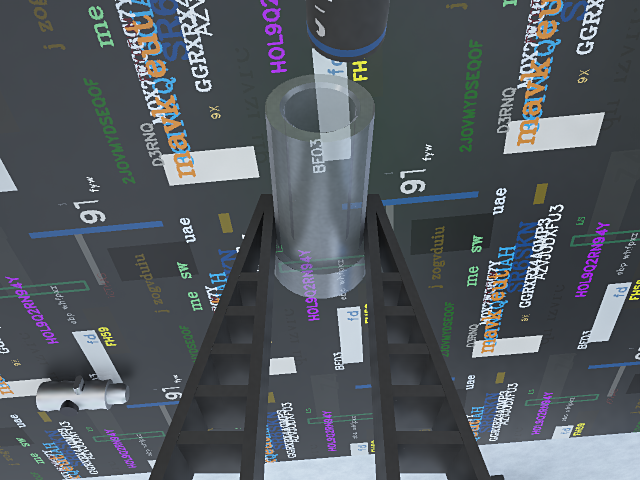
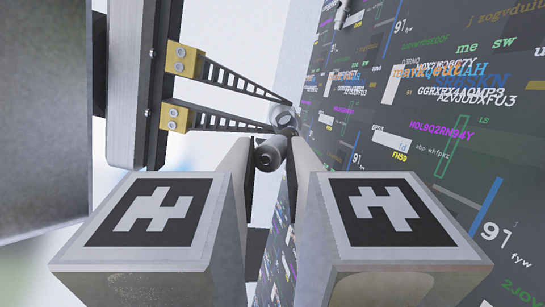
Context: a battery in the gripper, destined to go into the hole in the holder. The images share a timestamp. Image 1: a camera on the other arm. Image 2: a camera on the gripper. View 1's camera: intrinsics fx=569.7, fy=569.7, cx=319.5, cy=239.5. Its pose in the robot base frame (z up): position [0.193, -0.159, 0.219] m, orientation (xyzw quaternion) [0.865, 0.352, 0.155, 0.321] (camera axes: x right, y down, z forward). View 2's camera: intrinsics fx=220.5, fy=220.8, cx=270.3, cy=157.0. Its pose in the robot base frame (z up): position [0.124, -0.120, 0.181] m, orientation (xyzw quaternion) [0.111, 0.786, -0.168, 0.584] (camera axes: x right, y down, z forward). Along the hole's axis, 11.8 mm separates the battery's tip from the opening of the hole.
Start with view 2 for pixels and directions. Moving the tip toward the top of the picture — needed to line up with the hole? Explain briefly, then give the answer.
Tip at (289, 136), hole at (287, 125)
Gap along the axis ≈ 11.8 mm
Pushed straight in, it lands at (286, 131)
Its miss has a component of 6.1 px toward the bottom of the picture
Scale that way ≈ 1.72 px/mm
Offset = 6.1 / 1.72 = 3.5 mm
=> Yes
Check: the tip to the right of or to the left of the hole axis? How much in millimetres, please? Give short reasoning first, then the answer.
Tip at (289, 136), hole at (287, 125)
Gap along the axis ≈ 11.8 mm
Pushed straight in, it lands at (286, 131)
Its miss has a component of 0.8 px to the left
Scale that way ≈ 1.74 px/mm
Offset = 0.8 / 1.74 = 0.5 mm
=> Left, 0.5 mm
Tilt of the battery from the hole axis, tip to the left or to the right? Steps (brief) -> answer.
Tip at (289, 136)
30 mm back along its center line: (275, 149)
If it were straight, that would be at (298, 156)
The difference has a component of 22.7 px to the left
At about 2.5 px/mm, that's 22.7 / 2.5 = 9.1 mm
Its rear end leans asin(9.1 / 30) = 18° that way, so its tip points to the right
=> Right
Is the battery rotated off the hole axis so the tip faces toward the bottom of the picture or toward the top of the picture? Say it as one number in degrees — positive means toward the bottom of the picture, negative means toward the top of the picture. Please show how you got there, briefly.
Tip at (289, 136)
30 mm back along its center line: (275, 149)
If it were straight, that would be at (298, 156)
The difference has a component of 6.5 px toward the top of the picture
At about 2.37 px/mm, that's 6.5 / 2.37 = 2.7 mm
Its rear end leans asin(2.7 / 30) = 5° that way, so its tip points toward the bottom of the picture
=> +5
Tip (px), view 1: (346, 32)
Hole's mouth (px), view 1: (320, 106)
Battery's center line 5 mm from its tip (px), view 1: (347, 4)
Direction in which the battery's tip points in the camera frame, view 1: [0.01, 0.36, 0.93]
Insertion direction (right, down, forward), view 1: [0.00, 0.64, 0.77]
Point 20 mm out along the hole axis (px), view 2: (292, 134)
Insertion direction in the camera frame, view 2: [-0.05, -0.35, 0.93]
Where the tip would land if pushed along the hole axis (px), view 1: (343, 104)
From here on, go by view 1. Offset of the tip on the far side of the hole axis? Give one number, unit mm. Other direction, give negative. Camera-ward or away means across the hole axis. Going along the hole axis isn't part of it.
+0.6
